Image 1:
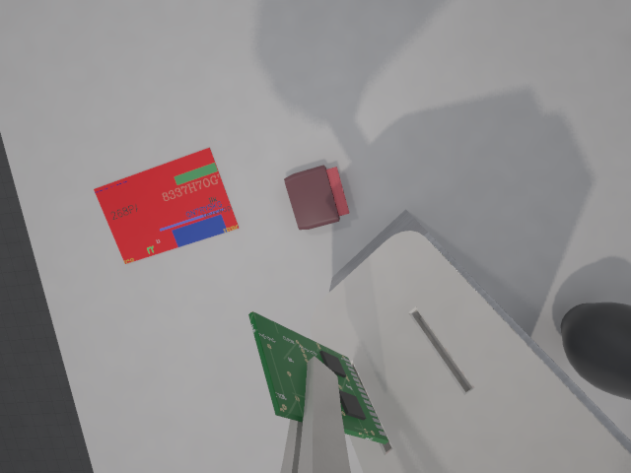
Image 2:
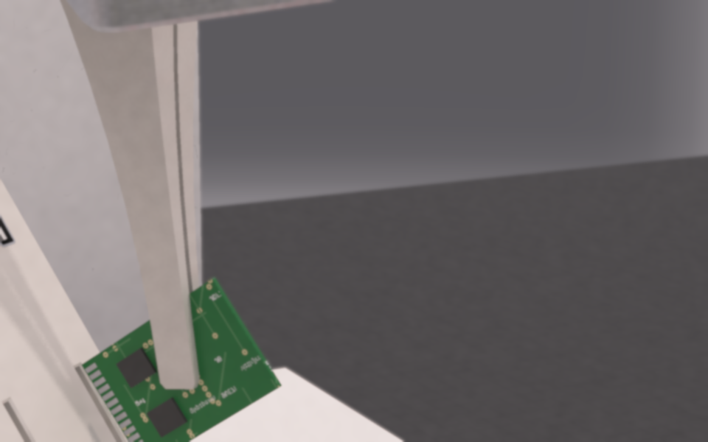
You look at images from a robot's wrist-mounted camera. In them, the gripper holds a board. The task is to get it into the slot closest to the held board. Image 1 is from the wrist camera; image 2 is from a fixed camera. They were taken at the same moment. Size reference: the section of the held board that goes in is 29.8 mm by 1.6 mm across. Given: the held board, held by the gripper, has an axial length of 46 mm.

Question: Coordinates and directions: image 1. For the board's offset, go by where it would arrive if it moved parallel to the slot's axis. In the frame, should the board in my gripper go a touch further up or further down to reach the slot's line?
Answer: down
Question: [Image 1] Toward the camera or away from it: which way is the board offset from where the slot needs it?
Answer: Toward
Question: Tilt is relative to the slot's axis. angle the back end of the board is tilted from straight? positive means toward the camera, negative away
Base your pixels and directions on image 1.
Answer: +2°
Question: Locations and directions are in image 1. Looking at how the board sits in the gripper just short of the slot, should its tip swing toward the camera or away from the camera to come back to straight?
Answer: Its tip should swing 2° toward the camera.
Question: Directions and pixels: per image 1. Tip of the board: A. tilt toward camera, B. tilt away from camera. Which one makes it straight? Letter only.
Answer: A
